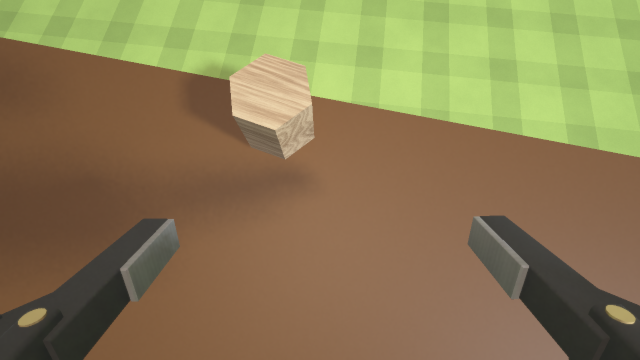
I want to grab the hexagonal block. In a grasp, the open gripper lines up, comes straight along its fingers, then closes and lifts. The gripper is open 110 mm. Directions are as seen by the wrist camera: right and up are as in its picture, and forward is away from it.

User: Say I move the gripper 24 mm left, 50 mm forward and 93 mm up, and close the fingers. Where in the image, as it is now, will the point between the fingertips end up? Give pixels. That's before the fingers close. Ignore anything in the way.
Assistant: (278, 46)

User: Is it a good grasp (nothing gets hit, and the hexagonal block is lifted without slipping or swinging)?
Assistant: No

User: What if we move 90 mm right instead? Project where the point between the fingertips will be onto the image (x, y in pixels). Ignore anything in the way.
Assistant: (561, 231)

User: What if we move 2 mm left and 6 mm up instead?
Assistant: (316, 215)
